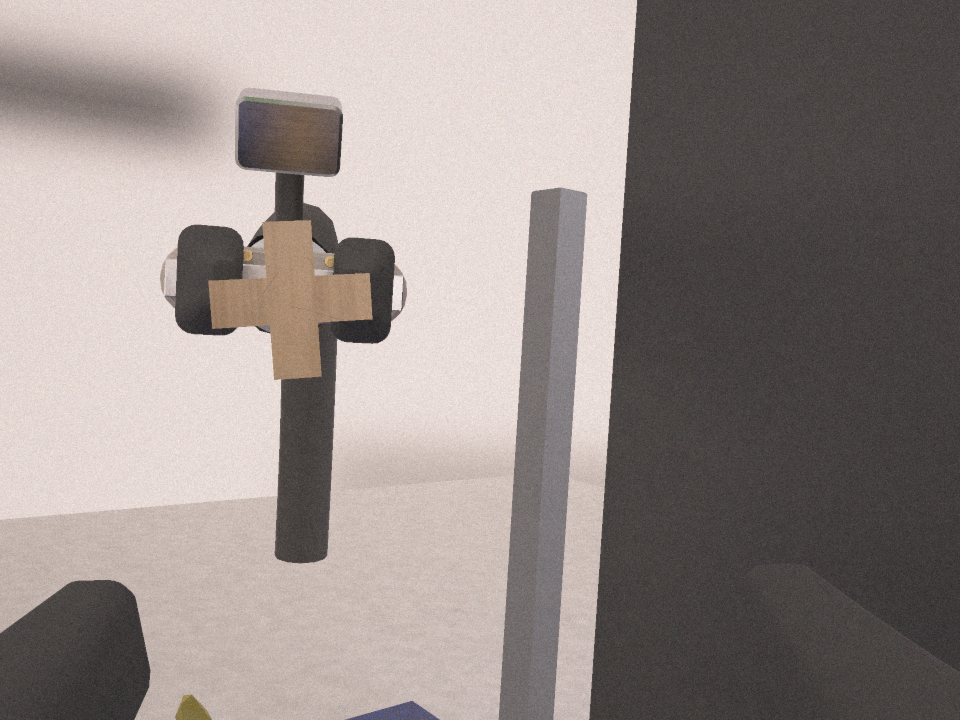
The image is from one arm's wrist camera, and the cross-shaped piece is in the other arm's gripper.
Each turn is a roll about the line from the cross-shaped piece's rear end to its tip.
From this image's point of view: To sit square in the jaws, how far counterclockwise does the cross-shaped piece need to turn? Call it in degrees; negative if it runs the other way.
-6.9
